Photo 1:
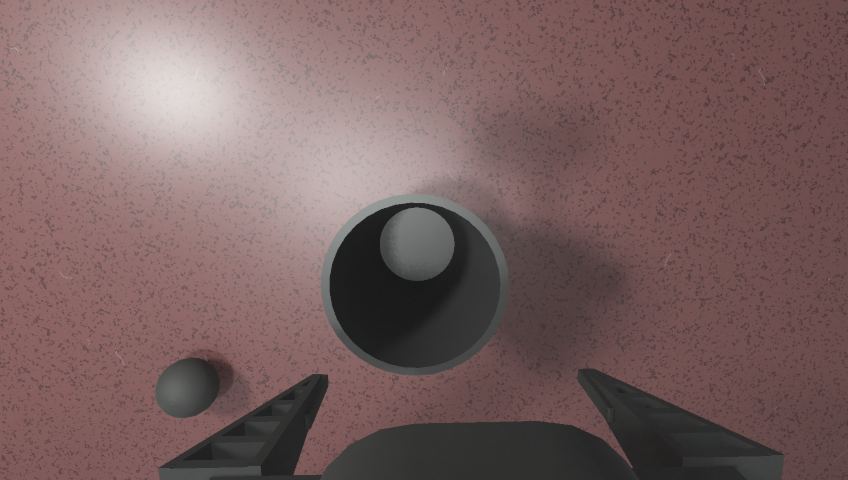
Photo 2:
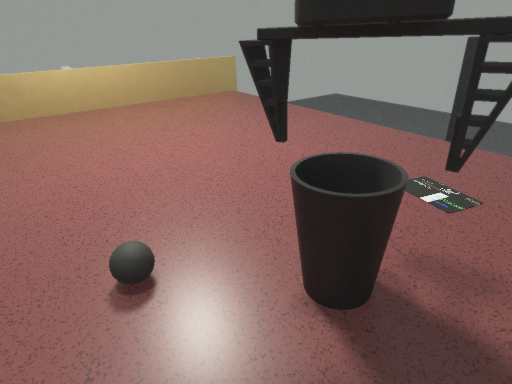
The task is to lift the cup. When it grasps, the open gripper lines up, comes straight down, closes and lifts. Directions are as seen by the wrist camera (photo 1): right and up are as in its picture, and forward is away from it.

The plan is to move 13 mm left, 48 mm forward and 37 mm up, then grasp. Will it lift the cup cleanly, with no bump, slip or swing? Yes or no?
Yes

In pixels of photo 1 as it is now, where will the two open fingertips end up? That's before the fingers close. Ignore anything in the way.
(322, 268) and (513, 264)

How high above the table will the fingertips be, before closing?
68 mm

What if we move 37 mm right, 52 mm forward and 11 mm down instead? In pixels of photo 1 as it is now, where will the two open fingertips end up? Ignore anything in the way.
(428, 366) and (614, 362)

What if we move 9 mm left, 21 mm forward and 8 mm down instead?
(318, 381) and (538, 377)
